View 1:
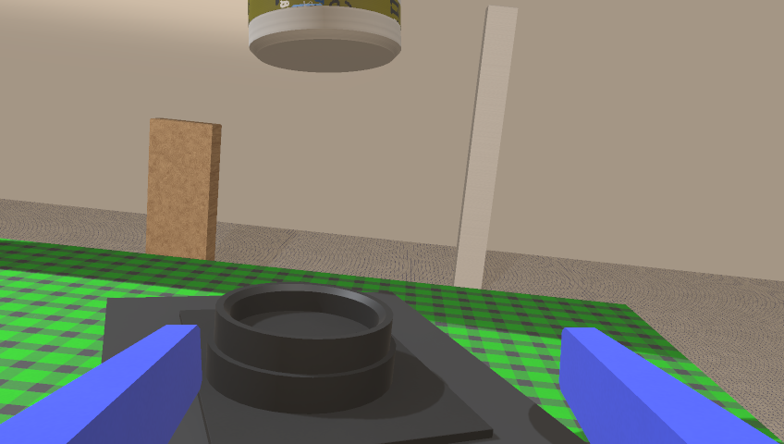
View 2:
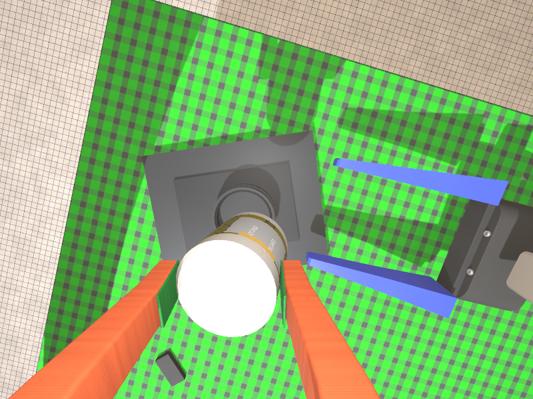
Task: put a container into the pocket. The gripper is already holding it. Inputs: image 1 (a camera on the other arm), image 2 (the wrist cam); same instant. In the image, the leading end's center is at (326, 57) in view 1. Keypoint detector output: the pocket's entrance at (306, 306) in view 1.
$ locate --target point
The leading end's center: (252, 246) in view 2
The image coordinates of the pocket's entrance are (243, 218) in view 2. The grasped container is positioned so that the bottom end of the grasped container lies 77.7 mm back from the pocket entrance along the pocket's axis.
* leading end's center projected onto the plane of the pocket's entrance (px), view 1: (305, 319)
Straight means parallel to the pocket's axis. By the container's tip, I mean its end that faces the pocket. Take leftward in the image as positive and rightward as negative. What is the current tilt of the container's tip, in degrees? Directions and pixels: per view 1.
-6°
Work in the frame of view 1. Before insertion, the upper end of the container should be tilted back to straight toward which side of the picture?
Right
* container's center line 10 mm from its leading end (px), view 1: (325, 21)
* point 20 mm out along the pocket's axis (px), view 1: (311, 246)
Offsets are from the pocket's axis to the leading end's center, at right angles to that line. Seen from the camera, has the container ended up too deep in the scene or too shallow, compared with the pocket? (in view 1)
Too shallow
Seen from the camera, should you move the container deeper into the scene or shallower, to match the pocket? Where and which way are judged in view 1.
Deeper
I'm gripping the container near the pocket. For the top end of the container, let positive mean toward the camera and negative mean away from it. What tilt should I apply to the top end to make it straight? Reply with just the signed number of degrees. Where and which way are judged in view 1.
9
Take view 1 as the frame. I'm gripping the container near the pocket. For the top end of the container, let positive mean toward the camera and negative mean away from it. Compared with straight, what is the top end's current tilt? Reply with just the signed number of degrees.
-9
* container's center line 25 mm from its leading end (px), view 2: (240, 264)
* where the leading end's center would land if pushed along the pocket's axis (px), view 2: (257, 220)
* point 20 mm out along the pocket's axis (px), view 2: (241, 223)
